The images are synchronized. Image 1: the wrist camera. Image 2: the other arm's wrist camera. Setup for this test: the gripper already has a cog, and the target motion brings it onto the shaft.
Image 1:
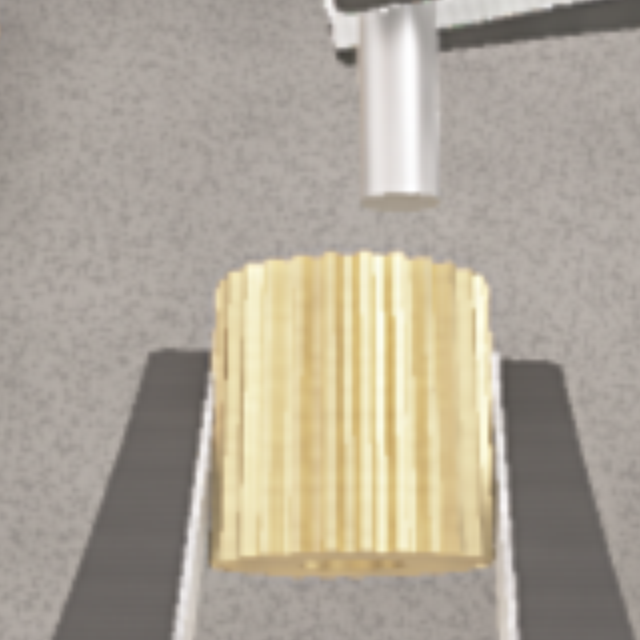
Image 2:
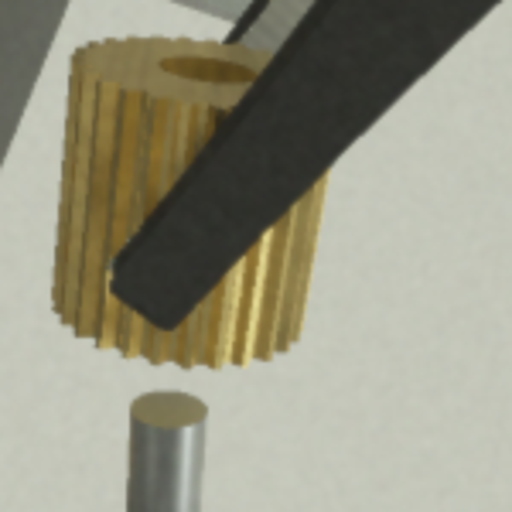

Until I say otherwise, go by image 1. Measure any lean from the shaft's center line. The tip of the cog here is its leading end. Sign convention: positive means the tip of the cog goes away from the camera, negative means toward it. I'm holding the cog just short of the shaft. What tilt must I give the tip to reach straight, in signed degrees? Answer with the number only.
-4
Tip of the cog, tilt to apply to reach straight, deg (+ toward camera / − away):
4°
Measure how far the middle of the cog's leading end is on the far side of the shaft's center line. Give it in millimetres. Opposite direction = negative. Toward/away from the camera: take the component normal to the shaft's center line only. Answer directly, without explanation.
-0.3
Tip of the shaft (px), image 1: (400, 202)
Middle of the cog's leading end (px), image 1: (351, 290)
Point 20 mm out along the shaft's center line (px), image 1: (404, 441)
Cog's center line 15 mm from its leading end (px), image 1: (352, 473)
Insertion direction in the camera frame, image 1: [-0.01, -0.94, 0.33]
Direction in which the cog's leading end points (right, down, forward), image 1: [-0.01, -0.92, 0.39]
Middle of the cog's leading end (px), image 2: (177, 311)
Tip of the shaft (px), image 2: (169, 408)
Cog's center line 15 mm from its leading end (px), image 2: (197, 151)
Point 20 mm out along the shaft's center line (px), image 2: (181, 196)
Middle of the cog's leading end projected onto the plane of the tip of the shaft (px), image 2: (173, 386)
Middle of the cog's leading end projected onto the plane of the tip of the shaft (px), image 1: (351, 202)
